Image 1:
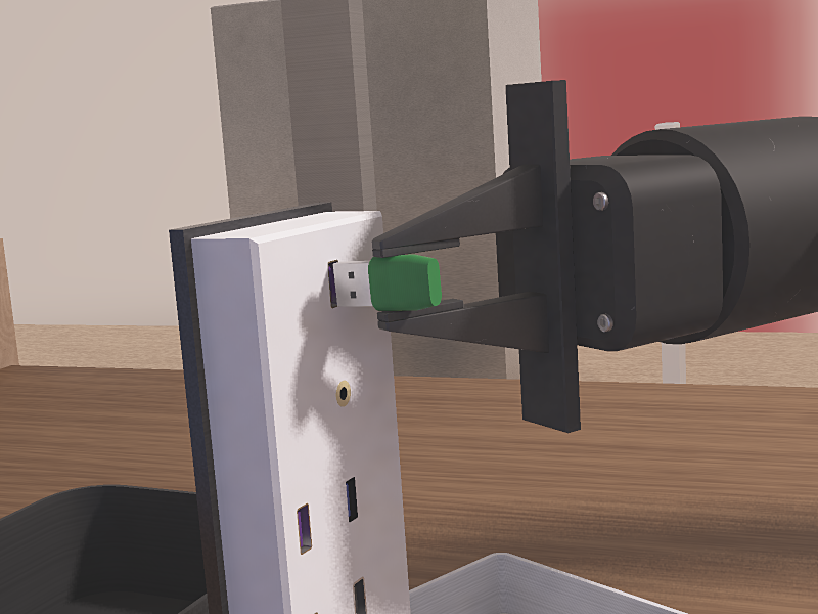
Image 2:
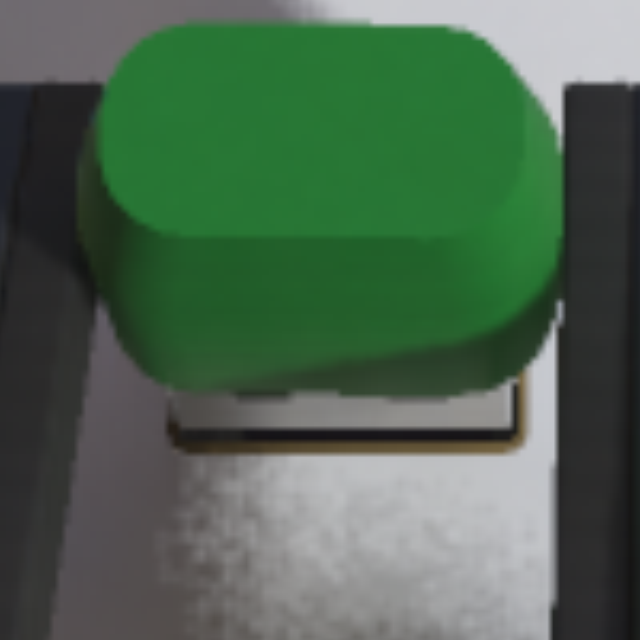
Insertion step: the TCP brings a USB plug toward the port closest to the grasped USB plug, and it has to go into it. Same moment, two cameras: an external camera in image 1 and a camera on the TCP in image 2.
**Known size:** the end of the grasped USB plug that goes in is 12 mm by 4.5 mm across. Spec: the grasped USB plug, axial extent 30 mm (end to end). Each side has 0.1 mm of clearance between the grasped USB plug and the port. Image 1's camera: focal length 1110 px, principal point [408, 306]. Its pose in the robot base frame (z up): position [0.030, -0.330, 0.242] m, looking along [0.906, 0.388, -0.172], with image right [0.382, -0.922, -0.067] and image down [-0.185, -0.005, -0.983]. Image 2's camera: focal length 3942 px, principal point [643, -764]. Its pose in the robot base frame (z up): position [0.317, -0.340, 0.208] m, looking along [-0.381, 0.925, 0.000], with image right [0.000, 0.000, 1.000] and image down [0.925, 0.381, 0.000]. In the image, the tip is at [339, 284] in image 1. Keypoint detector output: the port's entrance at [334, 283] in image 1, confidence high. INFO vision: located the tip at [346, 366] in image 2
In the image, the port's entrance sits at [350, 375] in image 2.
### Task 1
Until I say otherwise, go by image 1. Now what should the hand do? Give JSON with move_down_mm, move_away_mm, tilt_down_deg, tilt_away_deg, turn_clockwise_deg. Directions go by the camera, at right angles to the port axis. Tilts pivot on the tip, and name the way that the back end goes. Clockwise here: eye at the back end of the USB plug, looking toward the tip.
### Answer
{"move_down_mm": 0.0, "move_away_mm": 0.0, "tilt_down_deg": 2, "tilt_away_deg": 0, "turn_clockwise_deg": 0}
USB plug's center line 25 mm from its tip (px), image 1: [418, 282]
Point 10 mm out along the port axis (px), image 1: [365, 284]
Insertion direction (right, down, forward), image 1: [-0.87, -0.03, 0.50]
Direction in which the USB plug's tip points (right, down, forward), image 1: [-0.87, 0.01, 0.49]
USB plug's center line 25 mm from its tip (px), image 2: [319, 175]
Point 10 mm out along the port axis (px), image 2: [331, 305]
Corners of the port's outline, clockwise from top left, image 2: [185, 310], [519, 310], [517, 442], [177, 442]
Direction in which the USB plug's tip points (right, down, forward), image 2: [-0.03, 0.48, 0.87]
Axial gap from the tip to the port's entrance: 1 mm
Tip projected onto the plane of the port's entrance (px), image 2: [349, 376]
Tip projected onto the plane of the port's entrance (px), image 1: [334, 283]
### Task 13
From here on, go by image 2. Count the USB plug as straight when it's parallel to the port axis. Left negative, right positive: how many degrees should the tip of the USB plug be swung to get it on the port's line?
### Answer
2°
